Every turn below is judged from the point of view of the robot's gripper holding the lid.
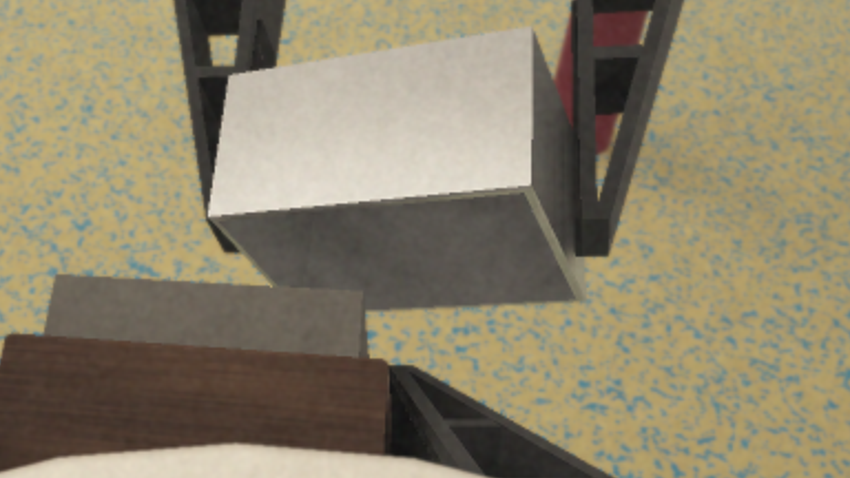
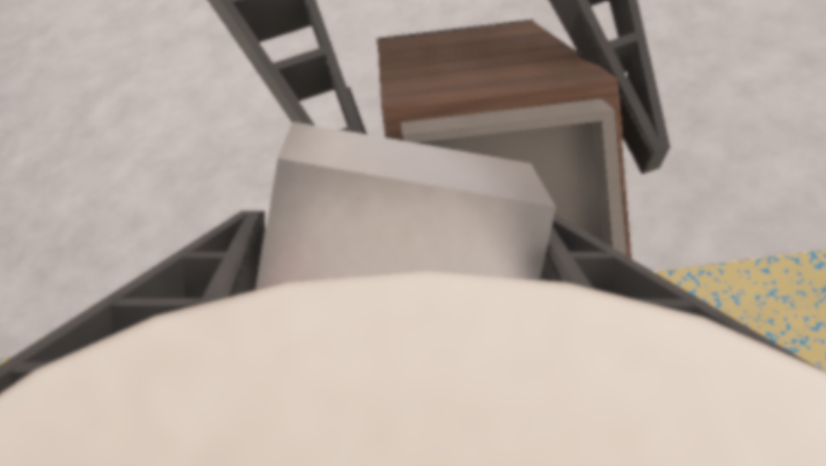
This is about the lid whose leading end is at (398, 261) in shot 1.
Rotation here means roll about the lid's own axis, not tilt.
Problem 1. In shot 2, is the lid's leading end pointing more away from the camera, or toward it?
Away

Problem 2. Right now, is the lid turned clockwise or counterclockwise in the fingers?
Clockwise
